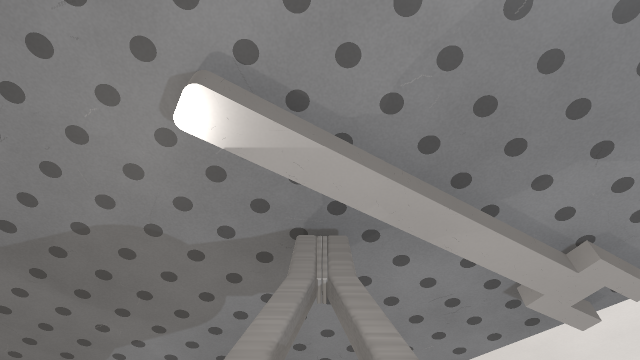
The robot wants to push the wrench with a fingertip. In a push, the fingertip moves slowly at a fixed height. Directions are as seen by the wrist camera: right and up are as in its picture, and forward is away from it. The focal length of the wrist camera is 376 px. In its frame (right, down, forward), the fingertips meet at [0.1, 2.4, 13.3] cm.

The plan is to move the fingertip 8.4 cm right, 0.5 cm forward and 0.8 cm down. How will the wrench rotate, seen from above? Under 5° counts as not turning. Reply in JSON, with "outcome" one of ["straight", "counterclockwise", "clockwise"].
{"outcome": "counterclockwise"}

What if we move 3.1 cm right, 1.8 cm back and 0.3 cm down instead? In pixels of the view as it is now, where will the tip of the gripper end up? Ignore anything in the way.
[424, 269]

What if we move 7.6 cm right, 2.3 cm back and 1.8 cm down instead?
[582, 322]

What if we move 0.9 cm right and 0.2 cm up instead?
[348, 242]
